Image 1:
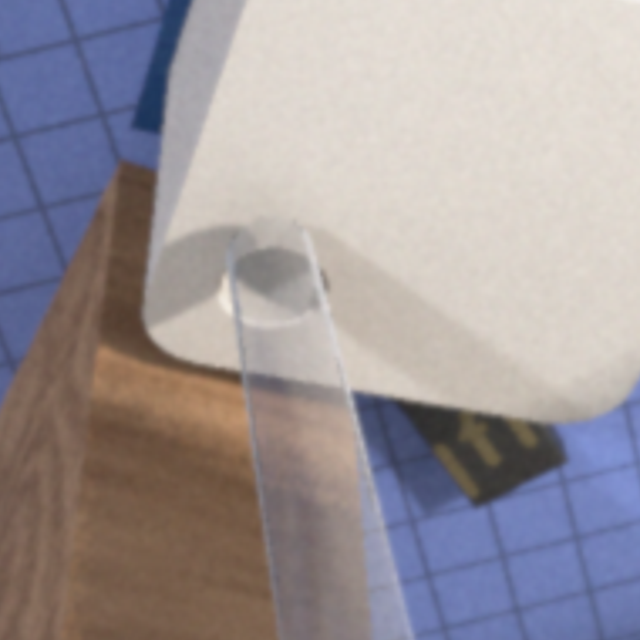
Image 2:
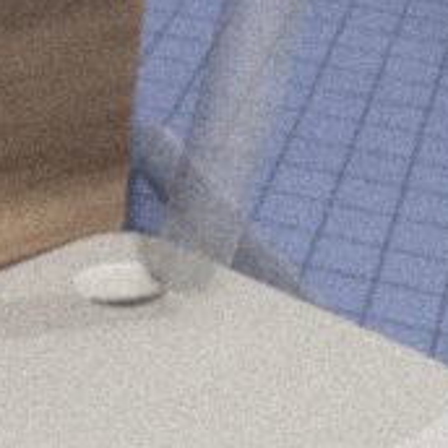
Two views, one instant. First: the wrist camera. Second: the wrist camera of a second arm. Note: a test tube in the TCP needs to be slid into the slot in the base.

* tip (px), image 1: [269, 252]
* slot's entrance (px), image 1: [273, 288]
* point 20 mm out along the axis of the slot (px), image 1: [270, 440]
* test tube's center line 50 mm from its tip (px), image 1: [334, 584]
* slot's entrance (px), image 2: [121, 284]
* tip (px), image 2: [188, 274]
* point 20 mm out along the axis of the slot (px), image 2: [122, 144]
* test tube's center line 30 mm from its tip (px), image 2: [242, 85]
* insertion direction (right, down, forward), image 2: [0.00, 0.93, 0.38]
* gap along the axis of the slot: 3.8 mm
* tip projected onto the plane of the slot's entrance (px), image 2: [187, 301]
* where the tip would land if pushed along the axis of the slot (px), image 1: [269, 226]

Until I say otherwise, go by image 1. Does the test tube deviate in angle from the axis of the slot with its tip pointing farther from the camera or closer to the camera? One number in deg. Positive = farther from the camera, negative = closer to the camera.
16

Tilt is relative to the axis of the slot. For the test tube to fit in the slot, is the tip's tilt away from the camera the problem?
Yes

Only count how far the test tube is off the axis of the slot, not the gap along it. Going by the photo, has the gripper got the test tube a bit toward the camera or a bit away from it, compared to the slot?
A bit toward the camera, 9.6 mm.

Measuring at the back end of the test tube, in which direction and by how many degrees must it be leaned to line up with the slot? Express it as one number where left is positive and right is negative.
+6°
